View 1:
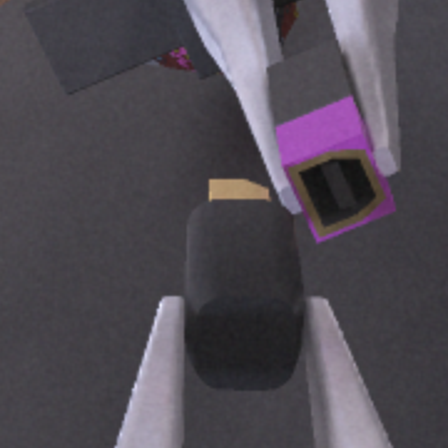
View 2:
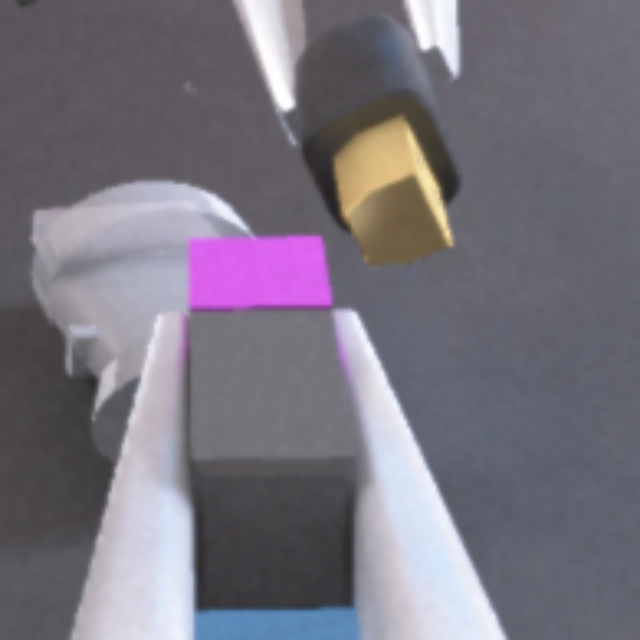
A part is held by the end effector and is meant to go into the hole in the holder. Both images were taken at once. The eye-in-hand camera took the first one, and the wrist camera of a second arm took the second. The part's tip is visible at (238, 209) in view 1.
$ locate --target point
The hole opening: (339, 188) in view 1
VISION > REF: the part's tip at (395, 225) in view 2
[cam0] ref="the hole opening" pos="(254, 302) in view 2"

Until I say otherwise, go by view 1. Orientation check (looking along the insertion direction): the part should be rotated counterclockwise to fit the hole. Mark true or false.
True

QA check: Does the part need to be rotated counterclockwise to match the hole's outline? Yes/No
Yes

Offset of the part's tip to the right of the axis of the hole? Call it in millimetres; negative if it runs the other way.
-12.9

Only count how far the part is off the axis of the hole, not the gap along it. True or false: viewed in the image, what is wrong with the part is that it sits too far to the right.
False

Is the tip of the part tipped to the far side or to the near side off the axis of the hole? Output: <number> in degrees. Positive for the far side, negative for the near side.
2

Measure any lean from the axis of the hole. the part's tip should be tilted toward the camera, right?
yes
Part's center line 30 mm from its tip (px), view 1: (244, 318)
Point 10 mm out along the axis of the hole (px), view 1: (347, 222)
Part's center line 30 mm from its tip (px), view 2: (366, 90)
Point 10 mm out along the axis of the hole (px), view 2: (250, 252)
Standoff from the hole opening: 4.7 mm
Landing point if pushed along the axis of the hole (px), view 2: (400, 247)
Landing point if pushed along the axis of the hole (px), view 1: (236, 193)

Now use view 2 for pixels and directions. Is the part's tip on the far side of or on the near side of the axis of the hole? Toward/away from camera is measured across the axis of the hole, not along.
Near side

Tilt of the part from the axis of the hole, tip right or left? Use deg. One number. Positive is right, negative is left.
0
